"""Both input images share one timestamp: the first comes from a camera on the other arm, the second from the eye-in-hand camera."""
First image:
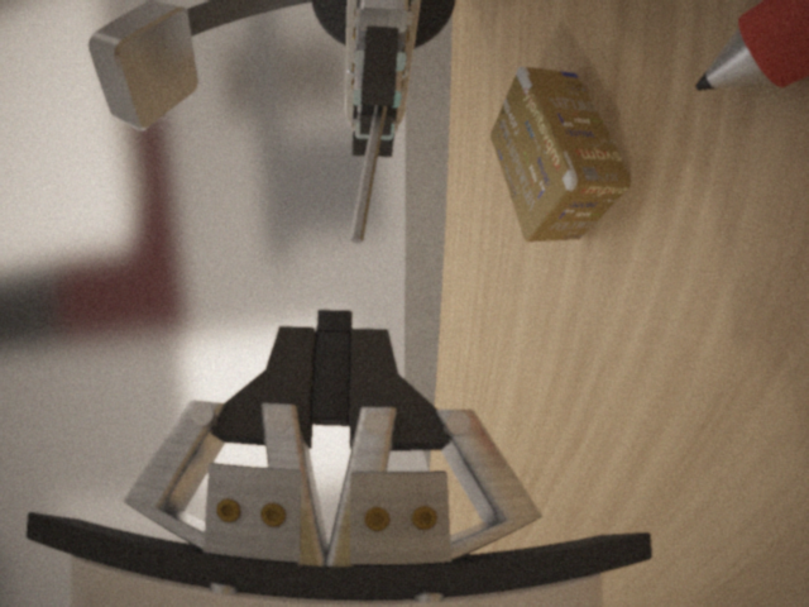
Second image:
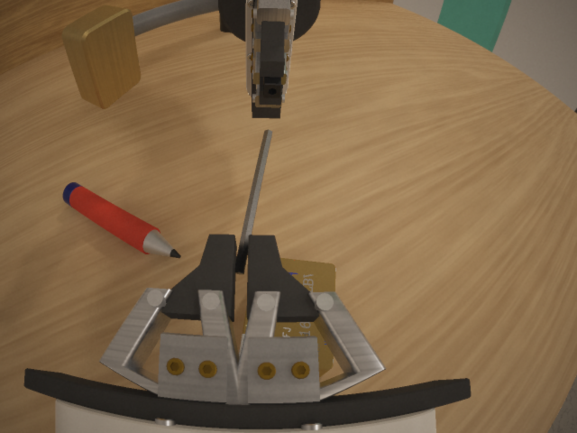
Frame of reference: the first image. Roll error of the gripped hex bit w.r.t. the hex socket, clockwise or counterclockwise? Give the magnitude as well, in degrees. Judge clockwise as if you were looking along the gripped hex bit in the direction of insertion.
Hard to tell from this view: somewhere between 6° clockwise and 22° counterclockwise. A closer look or another angle would help.

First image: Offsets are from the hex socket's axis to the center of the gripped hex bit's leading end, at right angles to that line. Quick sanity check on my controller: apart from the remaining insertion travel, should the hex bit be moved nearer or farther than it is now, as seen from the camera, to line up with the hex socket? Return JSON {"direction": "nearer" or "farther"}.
{"direction": "farther"}

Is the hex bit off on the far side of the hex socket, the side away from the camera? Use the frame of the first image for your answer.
No

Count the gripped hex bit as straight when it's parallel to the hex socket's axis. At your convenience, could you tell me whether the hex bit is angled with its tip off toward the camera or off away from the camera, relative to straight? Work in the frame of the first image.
Away
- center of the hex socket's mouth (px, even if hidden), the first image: (335, 316)
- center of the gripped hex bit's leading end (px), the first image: (356, 240)
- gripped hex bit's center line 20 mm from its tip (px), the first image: (368, 174)
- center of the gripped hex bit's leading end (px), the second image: (268, 131)
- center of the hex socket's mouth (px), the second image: (272, 91)
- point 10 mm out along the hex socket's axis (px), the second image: (272, 107)
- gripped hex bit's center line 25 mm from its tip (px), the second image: (255, 190)
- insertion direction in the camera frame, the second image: [-0.06, -0.87, 0.49]
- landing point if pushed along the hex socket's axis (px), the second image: (268, 98)
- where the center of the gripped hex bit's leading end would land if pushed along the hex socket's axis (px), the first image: (353, 313)

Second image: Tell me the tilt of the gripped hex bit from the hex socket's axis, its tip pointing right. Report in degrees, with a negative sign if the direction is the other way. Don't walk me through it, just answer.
11

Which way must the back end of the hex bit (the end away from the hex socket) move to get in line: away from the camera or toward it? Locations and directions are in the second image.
Toward it

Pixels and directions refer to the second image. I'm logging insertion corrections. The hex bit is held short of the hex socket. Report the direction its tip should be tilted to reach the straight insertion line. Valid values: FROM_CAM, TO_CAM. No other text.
FROM_CAM

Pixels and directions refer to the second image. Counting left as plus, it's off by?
2 mm

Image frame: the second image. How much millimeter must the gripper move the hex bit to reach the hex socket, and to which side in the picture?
2 mm to the right
